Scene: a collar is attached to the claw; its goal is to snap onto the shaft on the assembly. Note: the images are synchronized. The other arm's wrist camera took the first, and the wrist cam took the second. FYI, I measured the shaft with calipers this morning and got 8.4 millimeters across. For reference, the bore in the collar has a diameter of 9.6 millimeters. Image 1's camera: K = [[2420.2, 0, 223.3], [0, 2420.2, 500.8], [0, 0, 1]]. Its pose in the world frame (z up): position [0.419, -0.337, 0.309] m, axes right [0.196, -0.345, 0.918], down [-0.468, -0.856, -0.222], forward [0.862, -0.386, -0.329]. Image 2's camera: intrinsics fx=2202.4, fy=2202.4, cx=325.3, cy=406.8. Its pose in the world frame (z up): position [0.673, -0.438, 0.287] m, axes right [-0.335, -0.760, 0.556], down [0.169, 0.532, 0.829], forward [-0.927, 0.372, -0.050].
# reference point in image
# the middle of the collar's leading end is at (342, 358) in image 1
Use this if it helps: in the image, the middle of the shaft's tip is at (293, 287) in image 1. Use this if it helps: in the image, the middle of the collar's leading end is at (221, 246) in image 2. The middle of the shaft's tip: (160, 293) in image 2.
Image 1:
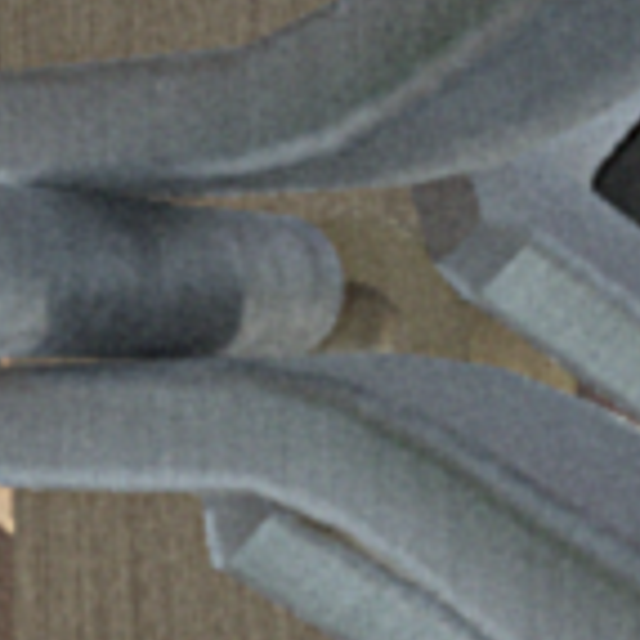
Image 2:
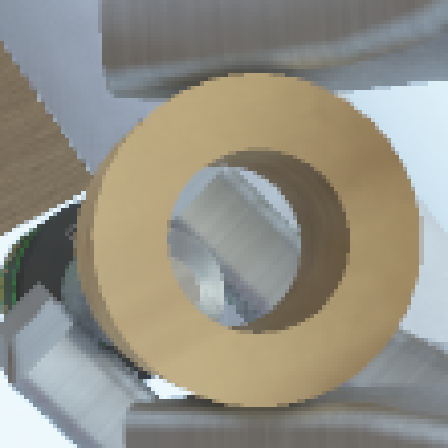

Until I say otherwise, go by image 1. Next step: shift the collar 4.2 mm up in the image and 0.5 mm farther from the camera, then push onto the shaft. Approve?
Yes. It's already straight, so go ahead.
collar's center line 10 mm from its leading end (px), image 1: (413, 358)
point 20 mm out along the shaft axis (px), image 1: (437, 295)
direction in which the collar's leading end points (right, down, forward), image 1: [-0.50, 0.05, -0.86]
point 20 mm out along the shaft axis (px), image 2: (195, 294)
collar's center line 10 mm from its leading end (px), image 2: (242, 243)
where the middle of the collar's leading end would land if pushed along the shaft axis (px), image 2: (210, 248)
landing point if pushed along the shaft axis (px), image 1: (299, 358)
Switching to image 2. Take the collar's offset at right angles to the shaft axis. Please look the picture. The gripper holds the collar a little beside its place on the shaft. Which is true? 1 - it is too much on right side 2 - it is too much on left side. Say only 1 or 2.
1
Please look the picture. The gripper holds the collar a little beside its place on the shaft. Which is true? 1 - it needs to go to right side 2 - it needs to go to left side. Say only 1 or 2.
2
